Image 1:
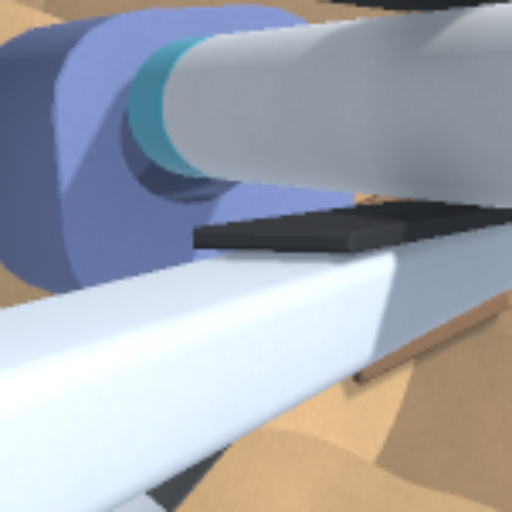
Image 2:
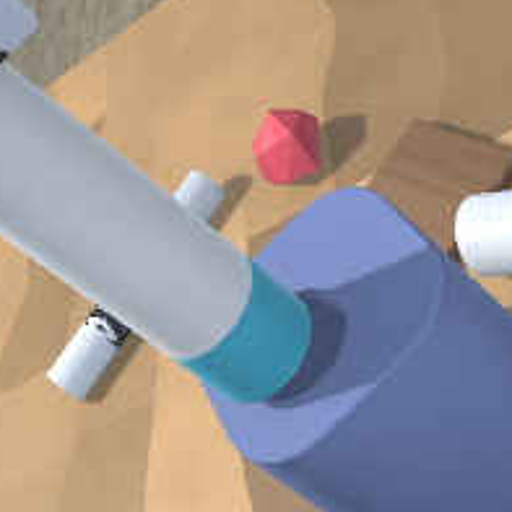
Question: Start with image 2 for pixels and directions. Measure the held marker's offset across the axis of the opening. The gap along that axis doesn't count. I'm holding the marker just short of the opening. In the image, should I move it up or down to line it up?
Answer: up
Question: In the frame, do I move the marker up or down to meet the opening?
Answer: up
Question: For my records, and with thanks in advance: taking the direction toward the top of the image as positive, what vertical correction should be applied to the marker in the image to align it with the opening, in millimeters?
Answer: +3.4 mm
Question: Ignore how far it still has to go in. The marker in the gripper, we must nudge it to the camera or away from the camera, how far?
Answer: To the camera, 0.7 mm.
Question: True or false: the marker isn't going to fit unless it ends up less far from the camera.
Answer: True
